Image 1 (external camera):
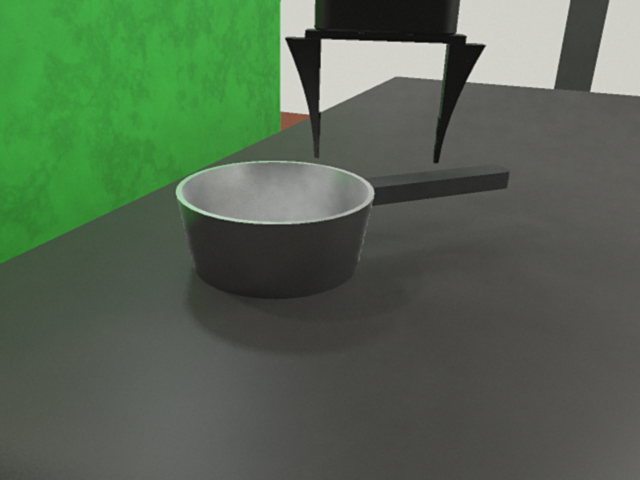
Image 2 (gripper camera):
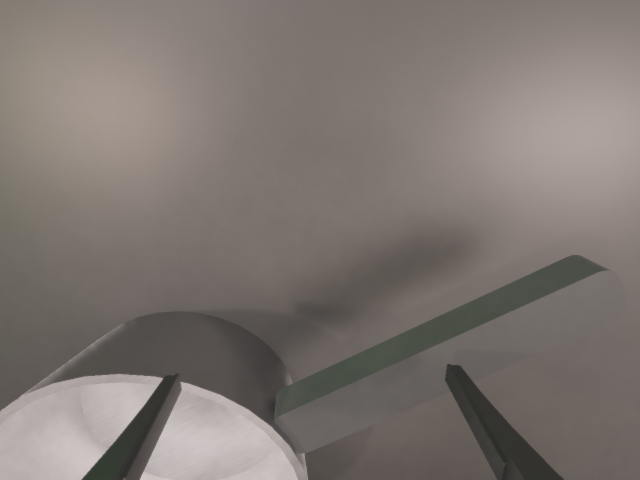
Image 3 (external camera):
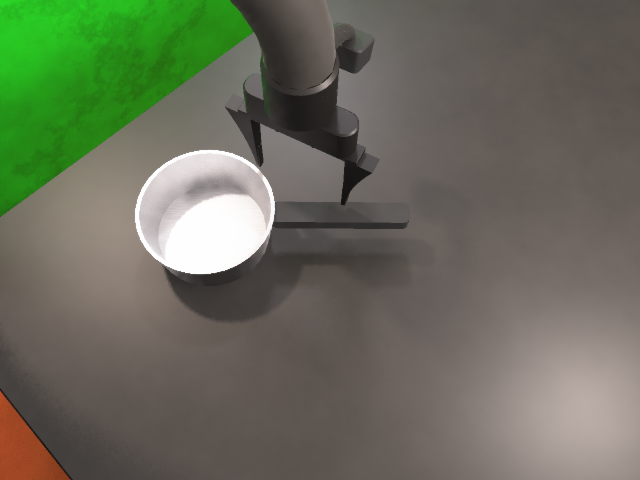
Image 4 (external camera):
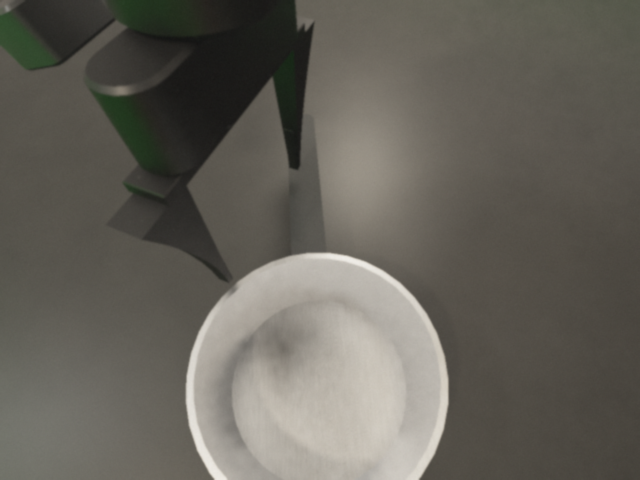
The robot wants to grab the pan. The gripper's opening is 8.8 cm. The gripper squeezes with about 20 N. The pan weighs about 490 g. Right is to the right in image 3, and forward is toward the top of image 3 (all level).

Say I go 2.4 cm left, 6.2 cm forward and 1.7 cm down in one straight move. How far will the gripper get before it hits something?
All the way
